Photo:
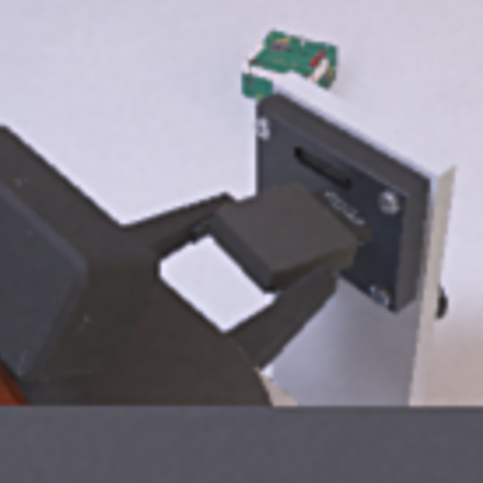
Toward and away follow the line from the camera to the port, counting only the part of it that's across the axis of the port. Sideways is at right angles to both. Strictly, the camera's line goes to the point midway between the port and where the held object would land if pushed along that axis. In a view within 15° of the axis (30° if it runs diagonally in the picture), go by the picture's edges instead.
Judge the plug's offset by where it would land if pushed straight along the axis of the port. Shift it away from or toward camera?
Away
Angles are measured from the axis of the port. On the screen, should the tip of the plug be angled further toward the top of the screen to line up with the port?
Yes
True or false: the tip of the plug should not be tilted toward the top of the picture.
False
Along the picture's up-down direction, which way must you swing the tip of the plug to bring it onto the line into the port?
Upward
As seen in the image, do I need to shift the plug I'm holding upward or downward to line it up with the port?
upward
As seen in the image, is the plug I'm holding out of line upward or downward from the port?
downward
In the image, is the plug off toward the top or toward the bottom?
Bottom
